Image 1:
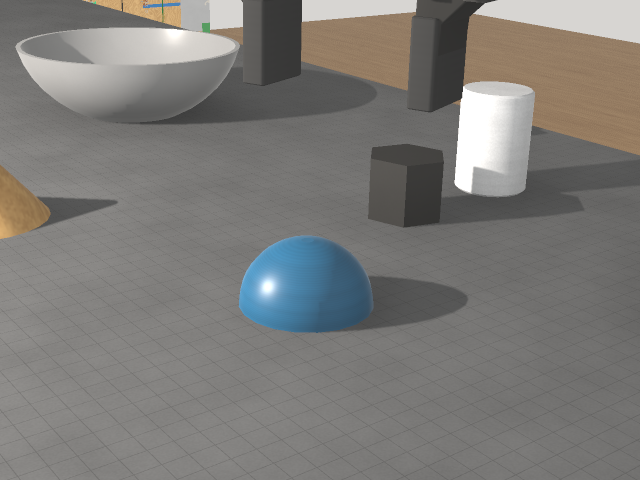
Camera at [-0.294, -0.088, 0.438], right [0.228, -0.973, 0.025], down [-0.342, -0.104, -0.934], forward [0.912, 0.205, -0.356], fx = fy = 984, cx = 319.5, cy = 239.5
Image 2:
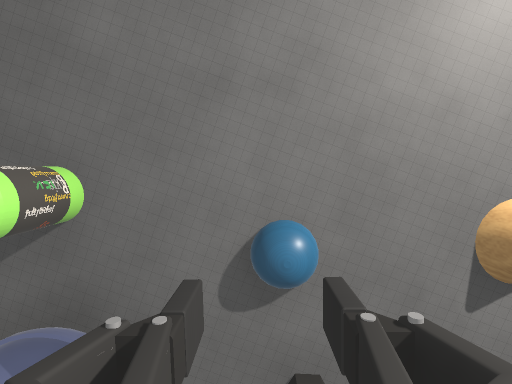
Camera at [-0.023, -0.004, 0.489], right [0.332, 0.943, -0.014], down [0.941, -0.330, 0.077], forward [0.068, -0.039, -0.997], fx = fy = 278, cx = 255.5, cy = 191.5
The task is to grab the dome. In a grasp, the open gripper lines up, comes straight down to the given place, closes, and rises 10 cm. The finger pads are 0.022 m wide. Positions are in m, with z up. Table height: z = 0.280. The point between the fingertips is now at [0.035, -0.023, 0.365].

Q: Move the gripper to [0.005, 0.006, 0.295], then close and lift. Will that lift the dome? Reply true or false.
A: false

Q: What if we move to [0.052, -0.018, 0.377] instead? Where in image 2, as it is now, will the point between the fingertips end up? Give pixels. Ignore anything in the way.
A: [288, 348]

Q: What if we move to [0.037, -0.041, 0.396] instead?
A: [217, 365]

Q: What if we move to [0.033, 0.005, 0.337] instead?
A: [308, 259]

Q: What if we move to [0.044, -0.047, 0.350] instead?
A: [225, 318]
